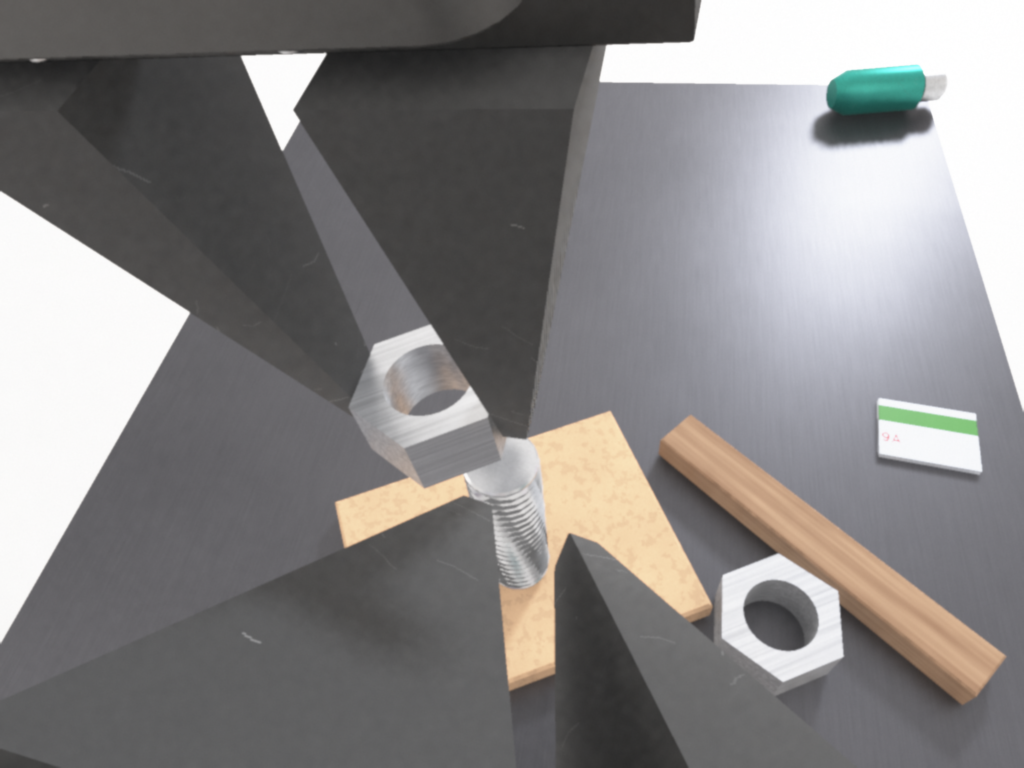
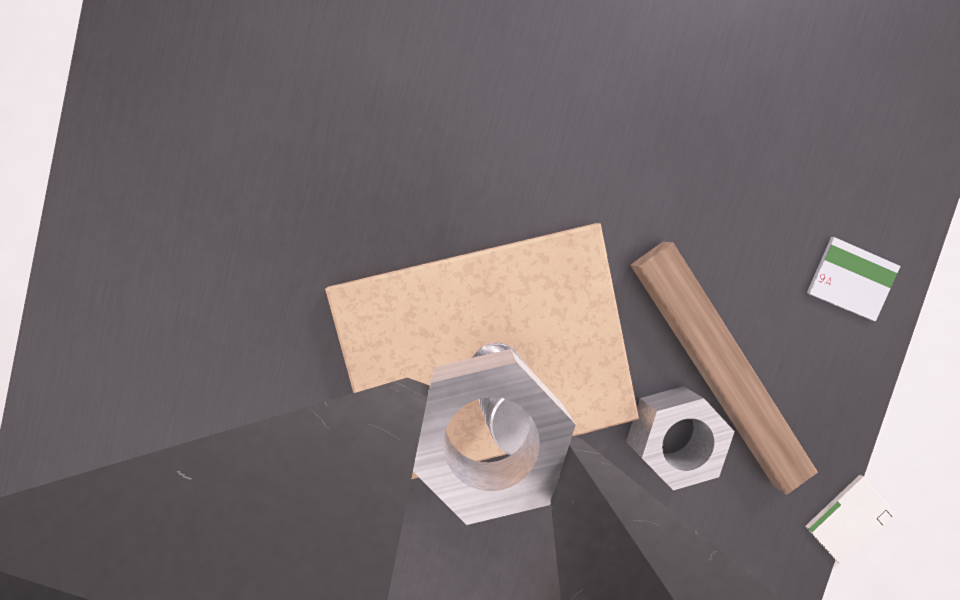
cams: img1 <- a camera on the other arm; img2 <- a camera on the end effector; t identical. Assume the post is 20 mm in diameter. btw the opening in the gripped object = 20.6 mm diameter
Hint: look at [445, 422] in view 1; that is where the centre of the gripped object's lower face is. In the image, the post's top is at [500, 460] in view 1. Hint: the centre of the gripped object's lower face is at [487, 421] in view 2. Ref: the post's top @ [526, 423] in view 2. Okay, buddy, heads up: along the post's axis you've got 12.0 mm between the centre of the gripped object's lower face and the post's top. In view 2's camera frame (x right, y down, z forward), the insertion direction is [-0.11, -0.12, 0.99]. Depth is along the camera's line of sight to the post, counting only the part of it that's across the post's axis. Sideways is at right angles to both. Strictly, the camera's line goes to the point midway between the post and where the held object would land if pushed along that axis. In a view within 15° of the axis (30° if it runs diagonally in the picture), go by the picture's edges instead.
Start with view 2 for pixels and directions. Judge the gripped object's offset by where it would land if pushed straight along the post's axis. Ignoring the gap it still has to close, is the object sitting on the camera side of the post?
Yes

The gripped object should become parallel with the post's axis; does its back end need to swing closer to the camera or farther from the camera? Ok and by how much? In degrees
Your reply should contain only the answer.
Farther, 4°

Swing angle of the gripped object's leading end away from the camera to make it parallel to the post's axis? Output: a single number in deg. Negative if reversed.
-4

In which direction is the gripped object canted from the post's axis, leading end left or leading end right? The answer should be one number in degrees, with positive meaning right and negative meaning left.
+3

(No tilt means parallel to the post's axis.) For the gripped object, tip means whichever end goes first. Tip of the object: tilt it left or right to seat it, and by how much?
Left by 3°

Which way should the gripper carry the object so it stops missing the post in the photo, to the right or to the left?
It should carry it to the right.
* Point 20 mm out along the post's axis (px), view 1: [491, 415]
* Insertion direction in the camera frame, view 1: [0.08, 0.60, 0.79]
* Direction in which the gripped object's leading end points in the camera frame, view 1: [0.16, 0.62, 0.77]
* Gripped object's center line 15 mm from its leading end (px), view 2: [491, 441]
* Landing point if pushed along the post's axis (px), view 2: [482, 406]
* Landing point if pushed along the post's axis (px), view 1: [452, 449]
